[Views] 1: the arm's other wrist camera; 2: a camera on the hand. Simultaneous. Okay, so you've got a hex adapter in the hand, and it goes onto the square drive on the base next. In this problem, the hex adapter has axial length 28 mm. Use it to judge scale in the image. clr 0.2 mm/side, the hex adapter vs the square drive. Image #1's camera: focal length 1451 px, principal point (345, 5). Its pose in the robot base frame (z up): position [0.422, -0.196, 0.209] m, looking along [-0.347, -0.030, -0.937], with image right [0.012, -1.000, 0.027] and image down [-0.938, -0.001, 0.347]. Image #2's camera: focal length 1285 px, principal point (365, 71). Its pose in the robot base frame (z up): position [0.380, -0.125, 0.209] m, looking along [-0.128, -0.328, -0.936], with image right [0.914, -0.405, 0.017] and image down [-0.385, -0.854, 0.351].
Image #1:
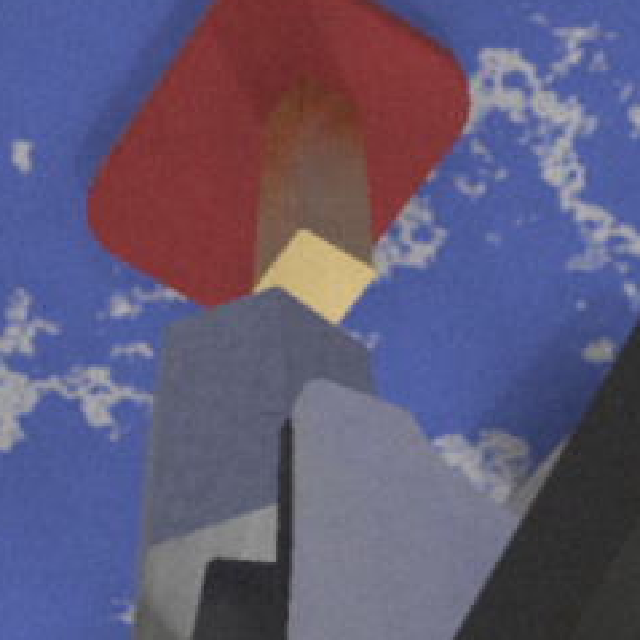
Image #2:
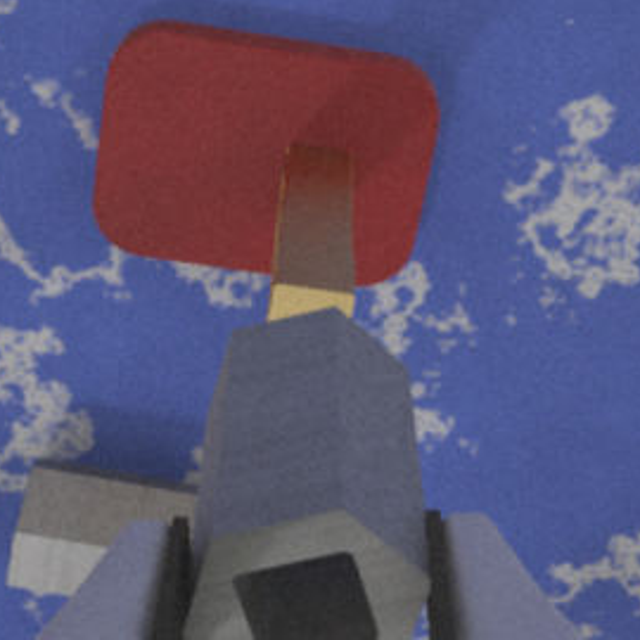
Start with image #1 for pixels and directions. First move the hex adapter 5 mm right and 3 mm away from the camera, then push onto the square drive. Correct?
Not yet. Tilt the hex adapter's back end 3° left, pivoting on its leading end. Roll it 24° clockwise, as seen from its back end. Then make that move, and push it straight on.

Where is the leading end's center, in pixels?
(258, 384)

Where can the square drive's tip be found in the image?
(314, 283)

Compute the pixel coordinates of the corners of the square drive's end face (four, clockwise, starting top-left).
(301, 227), (377, 271), (326, 337), (250, 294)

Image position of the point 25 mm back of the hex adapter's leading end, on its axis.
(264, 585)

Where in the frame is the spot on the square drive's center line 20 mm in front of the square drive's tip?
(315, 399)

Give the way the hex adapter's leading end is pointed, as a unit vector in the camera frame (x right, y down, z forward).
[-0.08, -0.34, 0.94]

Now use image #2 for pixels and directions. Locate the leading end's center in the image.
(307, 389)

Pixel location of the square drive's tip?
(308, 324)

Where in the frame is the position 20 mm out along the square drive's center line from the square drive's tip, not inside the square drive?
(304, 428)

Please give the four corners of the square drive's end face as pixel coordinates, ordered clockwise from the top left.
(274, 283), (355, 294), (342, 363), (263, 352)

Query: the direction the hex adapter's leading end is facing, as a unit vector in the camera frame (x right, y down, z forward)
[-0.04, -0.39, 0.92]

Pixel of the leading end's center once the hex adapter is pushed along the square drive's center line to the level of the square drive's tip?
(312, 280)

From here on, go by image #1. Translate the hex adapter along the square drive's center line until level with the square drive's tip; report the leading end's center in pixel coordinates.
(264, 259)
